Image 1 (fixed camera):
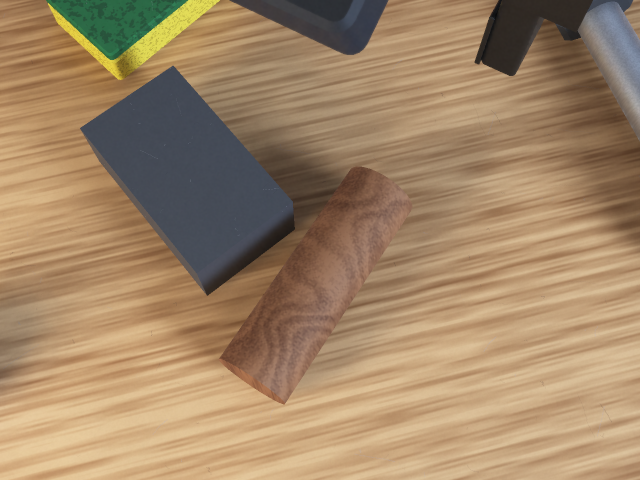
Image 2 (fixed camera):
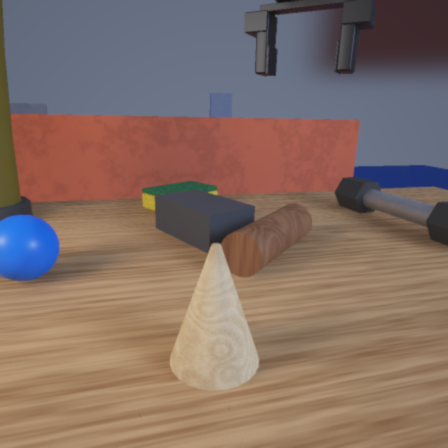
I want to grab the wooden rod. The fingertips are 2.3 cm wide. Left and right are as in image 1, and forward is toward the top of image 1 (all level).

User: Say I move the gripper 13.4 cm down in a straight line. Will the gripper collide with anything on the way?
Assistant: No
